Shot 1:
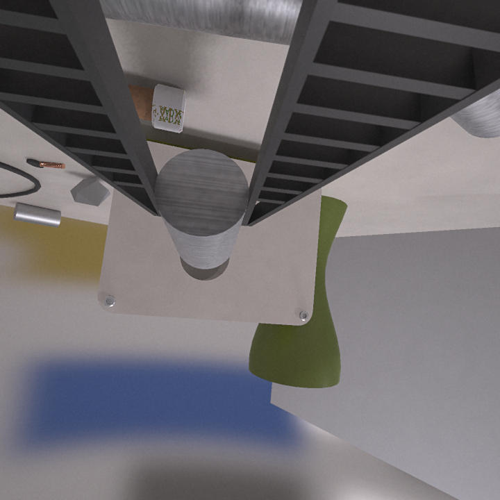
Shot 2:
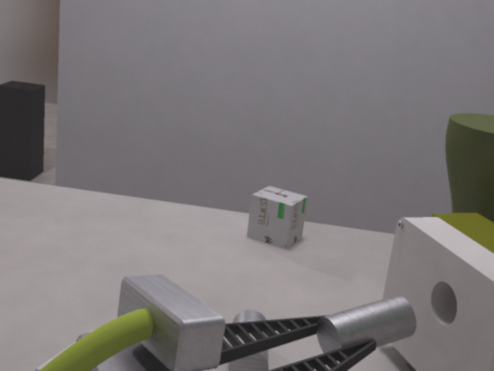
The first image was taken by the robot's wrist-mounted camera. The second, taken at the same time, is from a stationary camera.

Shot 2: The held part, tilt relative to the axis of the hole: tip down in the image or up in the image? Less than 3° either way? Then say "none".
Up
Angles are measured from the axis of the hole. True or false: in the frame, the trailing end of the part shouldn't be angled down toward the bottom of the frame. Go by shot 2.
True
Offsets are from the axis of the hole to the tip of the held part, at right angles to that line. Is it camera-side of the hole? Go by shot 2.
Yes.
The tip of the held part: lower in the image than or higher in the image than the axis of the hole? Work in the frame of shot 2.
Lower
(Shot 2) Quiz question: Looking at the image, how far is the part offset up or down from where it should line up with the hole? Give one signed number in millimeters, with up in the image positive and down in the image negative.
-5.7 mm
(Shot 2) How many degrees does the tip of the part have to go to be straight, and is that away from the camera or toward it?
4°, toward the camera
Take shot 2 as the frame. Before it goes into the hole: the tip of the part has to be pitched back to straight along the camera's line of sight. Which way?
Toward the lens
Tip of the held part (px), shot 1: (205, 240)
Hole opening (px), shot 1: (205, 255)
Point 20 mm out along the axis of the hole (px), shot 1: (211, 252)
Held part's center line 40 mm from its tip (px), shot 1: (203, 205)
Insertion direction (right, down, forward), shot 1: [-0.28, 0.08, 0.96]
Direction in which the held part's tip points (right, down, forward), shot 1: [-0.13, 0.22, 0.97]
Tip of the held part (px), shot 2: (402, 315)
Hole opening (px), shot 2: (443, 303)
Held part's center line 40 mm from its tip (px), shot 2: (343, 334)
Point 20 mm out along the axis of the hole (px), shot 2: (413, 305)
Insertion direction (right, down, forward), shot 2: [0.95, 0.01, 0.31]
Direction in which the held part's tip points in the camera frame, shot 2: [0.89, -0.16, 0.42]
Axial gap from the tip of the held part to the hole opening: 29.7 mm
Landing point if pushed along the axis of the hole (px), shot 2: (446, 313)
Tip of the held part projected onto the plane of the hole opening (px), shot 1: (197, 246)
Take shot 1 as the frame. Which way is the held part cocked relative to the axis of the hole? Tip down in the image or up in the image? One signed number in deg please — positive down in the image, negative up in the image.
8
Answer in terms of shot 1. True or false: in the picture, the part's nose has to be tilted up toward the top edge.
True
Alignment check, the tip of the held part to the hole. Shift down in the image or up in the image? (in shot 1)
Down
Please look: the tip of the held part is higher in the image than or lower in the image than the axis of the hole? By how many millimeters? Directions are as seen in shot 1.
Higher, 4.3 mm
